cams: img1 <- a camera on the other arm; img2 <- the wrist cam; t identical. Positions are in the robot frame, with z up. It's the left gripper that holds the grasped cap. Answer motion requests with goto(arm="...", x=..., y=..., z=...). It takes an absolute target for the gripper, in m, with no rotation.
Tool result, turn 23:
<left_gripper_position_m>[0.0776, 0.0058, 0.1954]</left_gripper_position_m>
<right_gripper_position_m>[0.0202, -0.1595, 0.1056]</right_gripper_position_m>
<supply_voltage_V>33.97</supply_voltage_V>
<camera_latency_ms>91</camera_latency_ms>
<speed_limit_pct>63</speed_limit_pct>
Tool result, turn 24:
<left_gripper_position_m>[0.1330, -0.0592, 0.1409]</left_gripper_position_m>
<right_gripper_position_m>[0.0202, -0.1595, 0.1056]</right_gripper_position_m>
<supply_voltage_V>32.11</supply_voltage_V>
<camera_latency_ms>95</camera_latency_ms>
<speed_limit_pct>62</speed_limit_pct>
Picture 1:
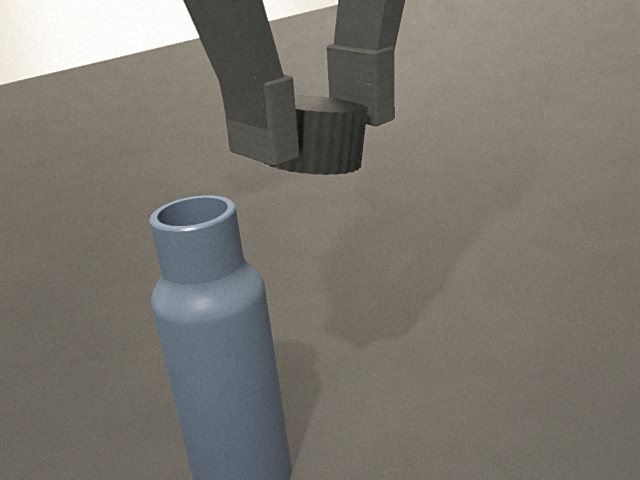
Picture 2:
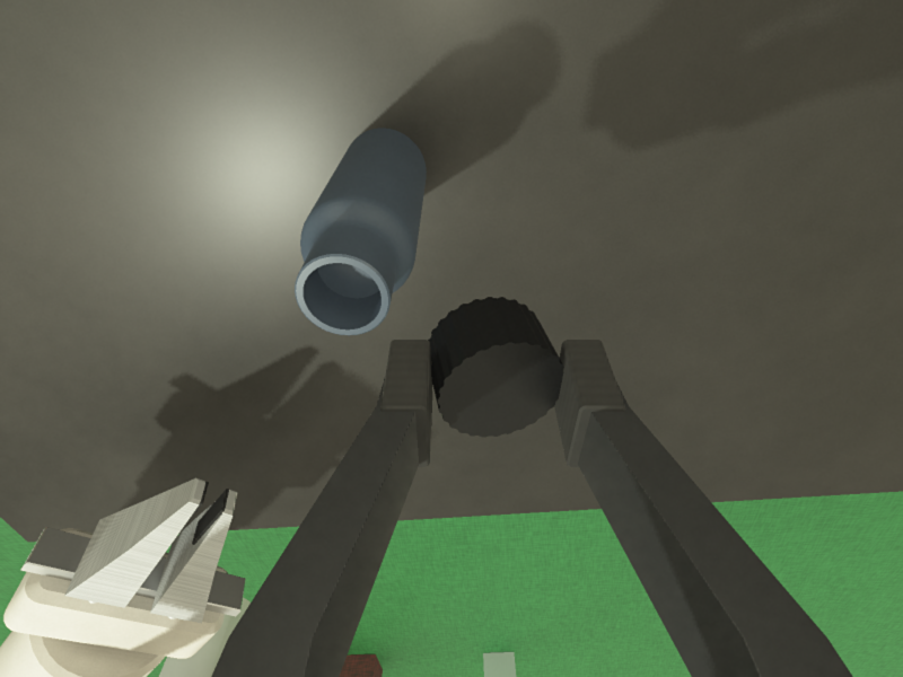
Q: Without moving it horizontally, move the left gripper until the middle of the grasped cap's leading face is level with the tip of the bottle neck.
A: goto(arm="left", x=0.1330, y=-0.0592, z=0.1352)
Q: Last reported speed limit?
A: 62%
